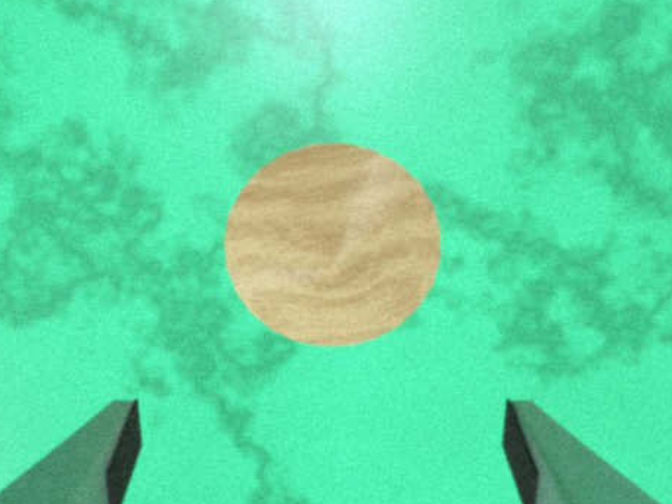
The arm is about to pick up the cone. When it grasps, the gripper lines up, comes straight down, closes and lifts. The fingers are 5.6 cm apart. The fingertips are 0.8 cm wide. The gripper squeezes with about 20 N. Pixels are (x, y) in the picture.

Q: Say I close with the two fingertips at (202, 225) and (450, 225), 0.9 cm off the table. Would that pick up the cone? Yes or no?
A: No
